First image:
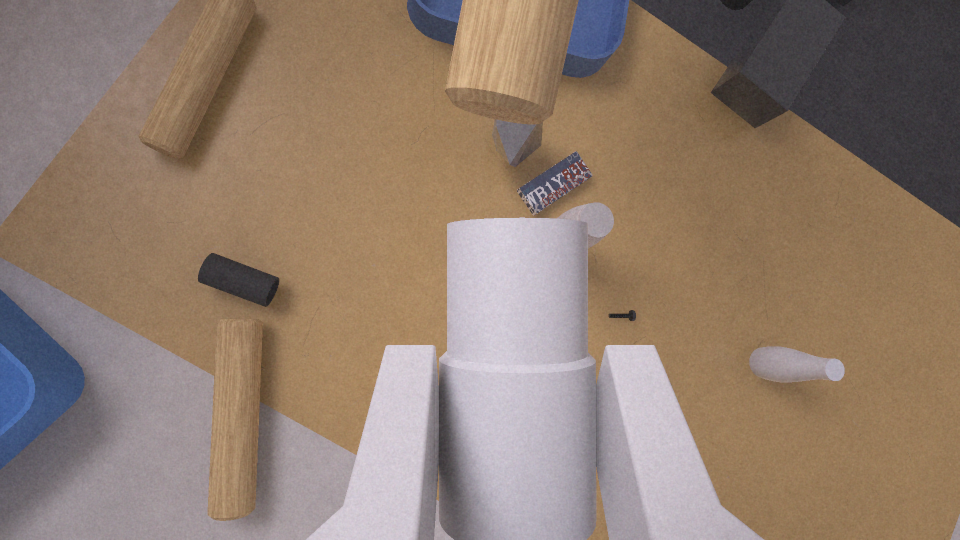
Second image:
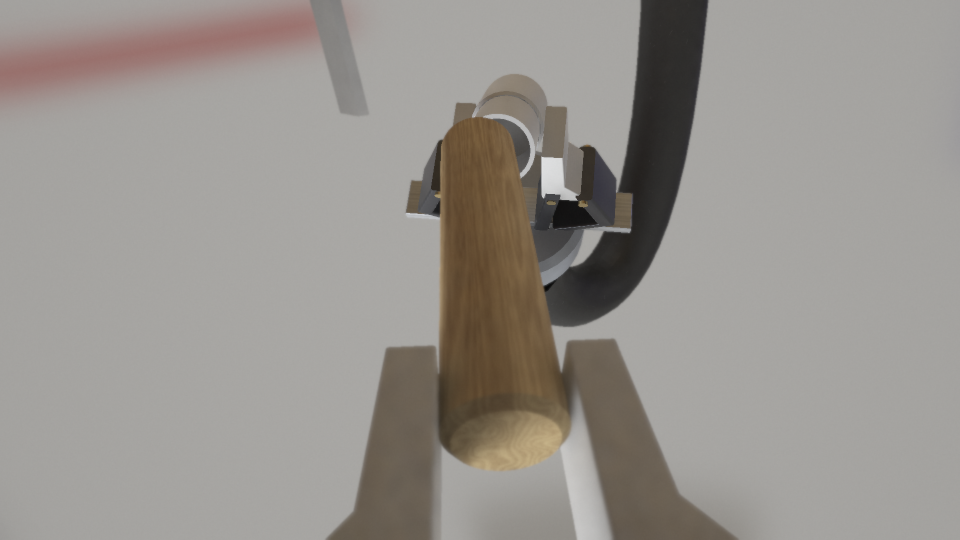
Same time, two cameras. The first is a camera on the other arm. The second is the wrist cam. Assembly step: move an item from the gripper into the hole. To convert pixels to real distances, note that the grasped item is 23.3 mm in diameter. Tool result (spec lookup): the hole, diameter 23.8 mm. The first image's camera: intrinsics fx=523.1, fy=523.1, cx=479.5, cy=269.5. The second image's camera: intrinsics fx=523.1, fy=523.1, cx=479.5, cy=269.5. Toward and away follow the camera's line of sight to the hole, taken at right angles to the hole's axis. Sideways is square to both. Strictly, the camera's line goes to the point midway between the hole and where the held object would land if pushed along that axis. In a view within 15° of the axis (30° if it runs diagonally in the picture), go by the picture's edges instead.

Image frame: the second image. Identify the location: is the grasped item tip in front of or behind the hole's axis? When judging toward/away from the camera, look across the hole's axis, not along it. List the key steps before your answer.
The second image: leading end at (477, 148), hole at (498, 150)
The first image: leading end at (496, 113), hole at (516, 225)
Let g be the gap along the axis, d the offset away from the second image's camera, and s the offset to the right in the second image
s ≈ -6.9 mm
In the second image it looks 1.8 mm out along the axis: 0.36 g + 0.93 d + 0.04 s = 1.8
In the first image it looks 23.8 mm out along the axis: 1.0 g + 0.09 d + 0.03 s = 23.8
Solving: g = 24.7 mm, d = -7.3 mm
So: In front
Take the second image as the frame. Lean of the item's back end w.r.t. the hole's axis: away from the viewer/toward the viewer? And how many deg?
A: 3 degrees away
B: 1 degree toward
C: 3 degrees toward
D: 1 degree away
A
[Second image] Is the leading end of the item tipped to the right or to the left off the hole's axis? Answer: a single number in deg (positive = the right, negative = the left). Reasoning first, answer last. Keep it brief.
Leading end at (477, 148)
50 mm back along its center line: (486, 245)
If it were straight, that would be at (442, 219)
The difference has a component of 51.2 px to the right
At about 4.08 px/mm, that's 51.2 / 4.08 = 12.5 mm
Its back end leans asin(12.5 / 50) = 14° that way, so its leading end points to the left
So: -14
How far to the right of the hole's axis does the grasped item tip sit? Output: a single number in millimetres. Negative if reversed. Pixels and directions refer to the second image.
-6.9
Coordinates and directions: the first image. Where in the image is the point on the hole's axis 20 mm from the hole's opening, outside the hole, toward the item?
(516, 122)
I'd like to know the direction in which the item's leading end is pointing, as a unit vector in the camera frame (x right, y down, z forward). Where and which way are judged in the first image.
[-0.21, 0.97, 0.14]
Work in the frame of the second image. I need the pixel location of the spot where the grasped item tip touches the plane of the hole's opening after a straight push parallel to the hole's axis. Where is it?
(488, 124)
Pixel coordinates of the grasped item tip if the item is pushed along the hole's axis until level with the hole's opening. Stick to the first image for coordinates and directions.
(496, 229)
